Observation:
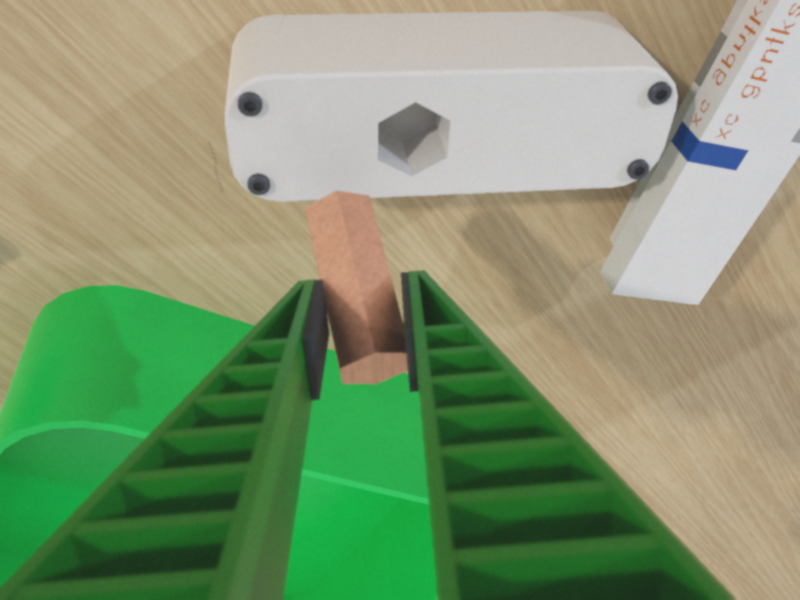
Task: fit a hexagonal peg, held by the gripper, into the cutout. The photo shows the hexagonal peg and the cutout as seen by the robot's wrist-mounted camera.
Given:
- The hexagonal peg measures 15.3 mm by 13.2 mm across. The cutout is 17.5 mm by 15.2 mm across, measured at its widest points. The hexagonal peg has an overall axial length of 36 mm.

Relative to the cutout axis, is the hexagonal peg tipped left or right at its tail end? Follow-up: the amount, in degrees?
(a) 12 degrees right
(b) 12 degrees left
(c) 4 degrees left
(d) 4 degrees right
d
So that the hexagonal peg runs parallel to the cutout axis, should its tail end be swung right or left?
Left
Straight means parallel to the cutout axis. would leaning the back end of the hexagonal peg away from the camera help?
no
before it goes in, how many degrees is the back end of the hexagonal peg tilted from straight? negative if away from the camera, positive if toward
-22°
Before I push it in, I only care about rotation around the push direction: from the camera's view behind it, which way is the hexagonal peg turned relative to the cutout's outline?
Counterclockwise
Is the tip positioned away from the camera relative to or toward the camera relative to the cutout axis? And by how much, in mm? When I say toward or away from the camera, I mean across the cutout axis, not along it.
Away, 6.9 mm
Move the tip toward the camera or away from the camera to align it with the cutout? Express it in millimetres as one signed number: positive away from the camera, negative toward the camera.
-6.9
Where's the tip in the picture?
(338, 212)
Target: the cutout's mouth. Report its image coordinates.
(413, 140)
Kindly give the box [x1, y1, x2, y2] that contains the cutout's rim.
[377, 104, 450, 174]
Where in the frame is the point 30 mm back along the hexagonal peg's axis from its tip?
(369, 341)
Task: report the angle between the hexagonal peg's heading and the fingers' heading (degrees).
41 degrees
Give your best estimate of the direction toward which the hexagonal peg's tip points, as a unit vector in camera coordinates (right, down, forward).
[-0.23, -0.86, 0.45]
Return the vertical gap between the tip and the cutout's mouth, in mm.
10.6 mm
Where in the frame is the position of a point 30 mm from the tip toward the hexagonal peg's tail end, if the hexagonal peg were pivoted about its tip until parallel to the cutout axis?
(349, 308)
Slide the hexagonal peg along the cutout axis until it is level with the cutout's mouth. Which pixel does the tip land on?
(335, 184)
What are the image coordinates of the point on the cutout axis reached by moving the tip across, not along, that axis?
(421, 166)
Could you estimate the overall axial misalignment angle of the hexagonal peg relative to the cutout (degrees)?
22 degrees
